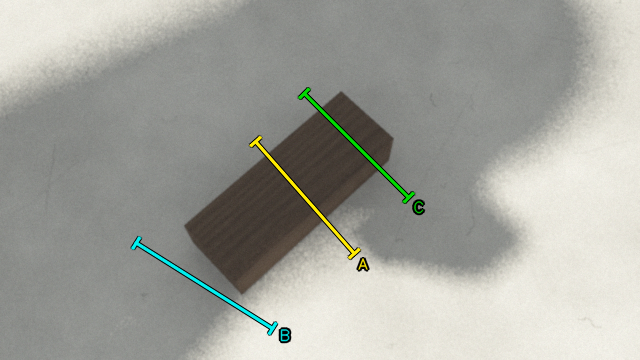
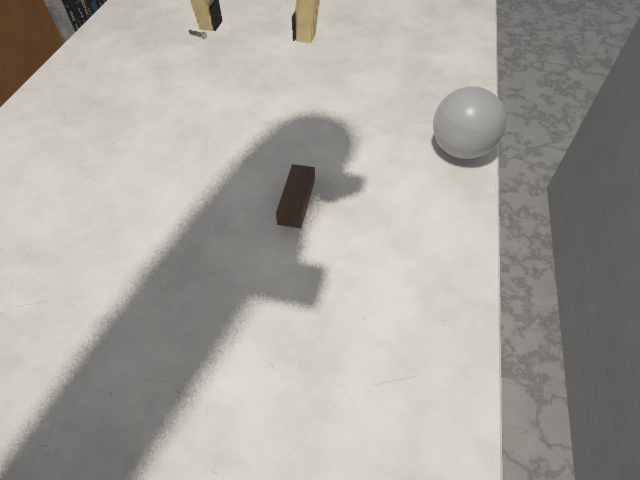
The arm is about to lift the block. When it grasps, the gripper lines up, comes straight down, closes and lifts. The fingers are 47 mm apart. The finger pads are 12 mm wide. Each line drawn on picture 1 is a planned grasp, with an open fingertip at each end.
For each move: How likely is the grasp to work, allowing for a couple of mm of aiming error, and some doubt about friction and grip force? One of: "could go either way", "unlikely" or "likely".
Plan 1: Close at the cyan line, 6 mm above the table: unlikely
